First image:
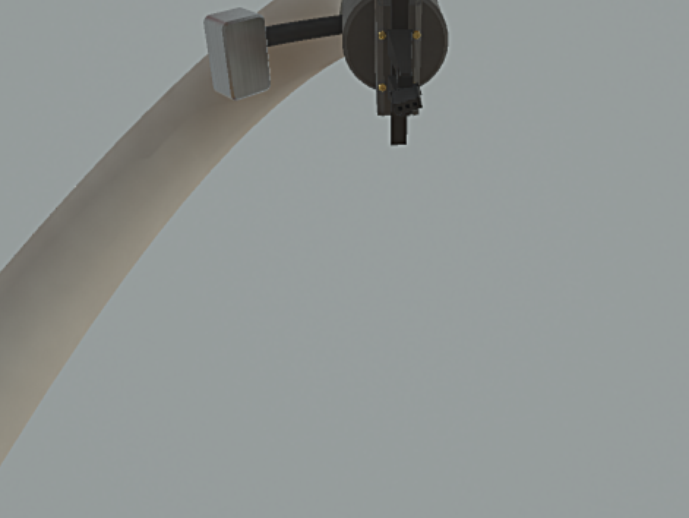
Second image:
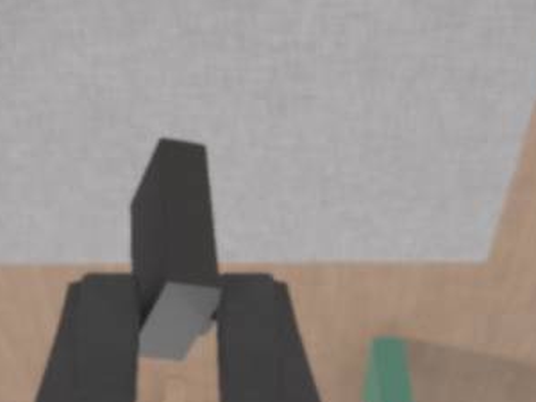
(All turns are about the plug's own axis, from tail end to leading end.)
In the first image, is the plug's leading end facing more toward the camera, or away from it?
toward

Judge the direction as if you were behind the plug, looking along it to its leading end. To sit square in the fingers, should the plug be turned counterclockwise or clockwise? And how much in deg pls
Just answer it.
17.4° counterclockwise

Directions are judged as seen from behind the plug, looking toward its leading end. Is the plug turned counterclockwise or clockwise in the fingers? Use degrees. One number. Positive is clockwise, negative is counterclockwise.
+17.4

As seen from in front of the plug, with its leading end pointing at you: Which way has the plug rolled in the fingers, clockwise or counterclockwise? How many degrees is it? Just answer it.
17.4° counterclockwise
